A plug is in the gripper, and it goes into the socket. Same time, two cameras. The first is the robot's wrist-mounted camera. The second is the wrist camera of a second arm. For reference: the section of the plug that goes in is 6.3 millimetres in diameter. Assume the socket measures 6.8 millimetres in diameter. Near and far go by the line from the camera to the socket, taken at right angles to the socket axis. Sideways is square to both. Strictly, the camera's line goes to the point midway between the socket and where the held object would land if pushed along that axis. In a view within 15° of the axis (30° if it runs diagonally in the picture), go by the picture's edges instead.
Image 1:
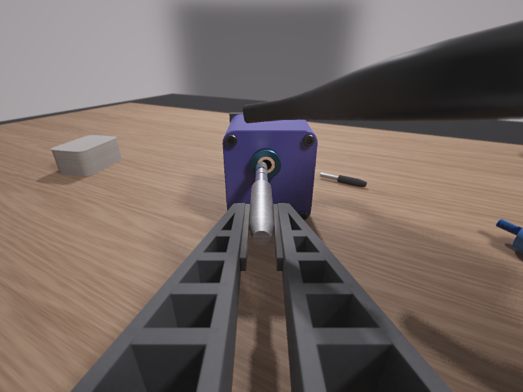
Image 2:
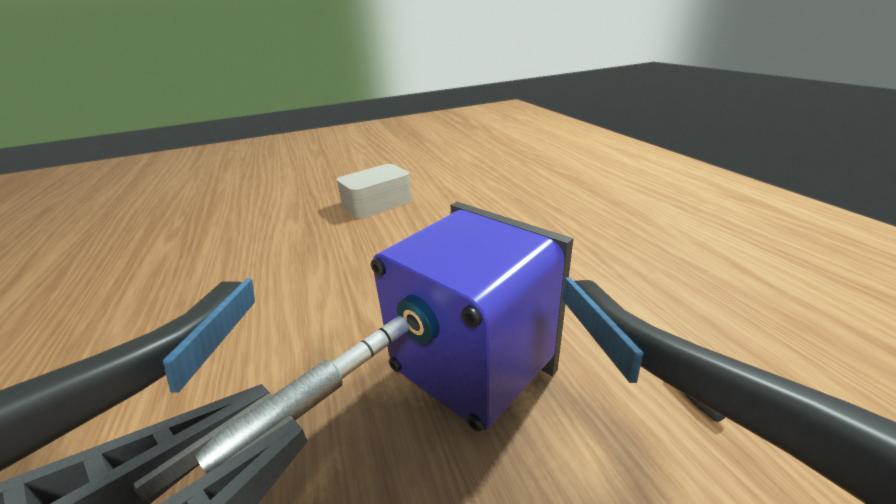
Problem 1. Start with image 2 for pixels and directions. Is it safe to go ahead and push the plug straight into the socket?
No. Shift the plug 2 mm down in the image and 2 mm toward the camera. Then push it straight in.
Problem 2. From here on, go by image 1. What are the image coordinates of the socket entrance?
[266, 165]
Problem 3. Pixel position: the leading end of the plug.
[261, 166]
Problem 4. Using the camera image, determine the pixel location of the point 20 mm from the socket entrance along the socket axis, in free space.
[266, 179]
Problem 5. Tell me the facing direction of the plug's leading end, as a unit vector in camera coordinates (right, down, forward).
[0.00, -0.46, 0.89]
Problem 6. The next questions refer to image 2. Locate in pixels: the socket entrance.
[413, 322]
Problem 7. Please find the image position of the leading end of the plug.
[404, 322]
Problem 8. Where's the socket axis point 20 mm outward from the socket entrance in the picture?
[368, 355]
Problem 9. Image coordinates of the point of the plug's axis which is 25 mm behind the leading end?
[346, 363]
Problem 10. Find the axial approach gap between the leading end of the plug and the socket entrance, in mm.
2 mm
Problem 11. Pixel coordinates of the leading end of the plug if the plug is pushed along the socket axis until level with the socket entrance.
[408, 319]
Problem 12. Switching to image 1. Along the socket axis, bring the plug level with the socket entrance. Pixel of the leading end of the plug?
[261, 165]
